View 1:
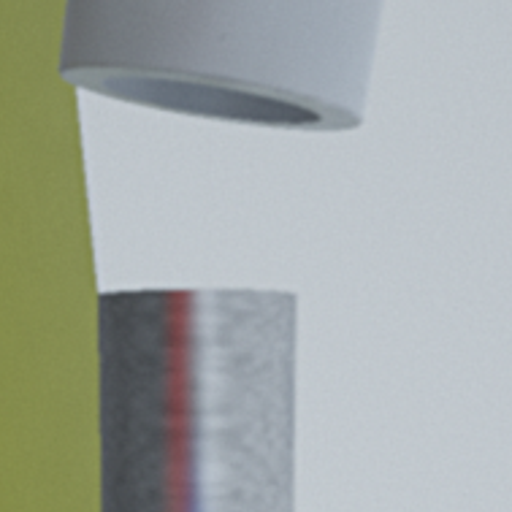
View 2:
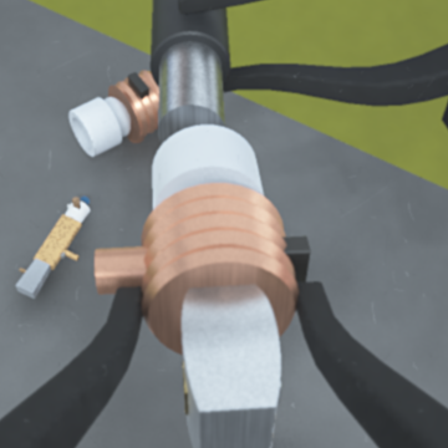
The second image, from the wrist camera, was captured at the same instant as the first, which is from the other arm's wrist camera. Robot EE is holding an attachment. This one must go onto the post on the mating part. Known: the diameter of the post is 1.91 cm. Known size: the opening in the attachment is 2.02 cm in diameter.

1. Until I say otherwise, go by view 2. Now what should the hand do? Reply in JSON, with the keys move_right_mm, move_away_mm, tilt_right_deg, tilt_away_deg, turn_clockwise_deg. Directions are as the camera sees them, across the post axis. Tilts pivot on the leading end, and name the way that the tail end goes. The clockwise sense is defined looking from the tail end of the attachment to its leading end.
{"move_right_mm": -3.3, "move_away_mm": 1.4, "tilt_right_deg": -3, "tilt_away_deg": 9, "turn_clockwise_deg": 0}
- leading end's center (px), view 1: (211, 101)
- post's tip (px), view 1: (197, 294)
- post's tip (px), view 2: (191, 132)
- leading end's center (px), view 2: (204, 170)
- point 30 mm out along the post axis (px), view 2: (192, 211)
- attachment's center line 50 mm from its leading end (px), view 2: (221, 308)
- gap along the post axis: 17 mm
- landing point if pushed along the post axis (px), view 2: (203, 128)
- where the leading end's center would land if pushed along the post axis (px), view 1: (211, 292)
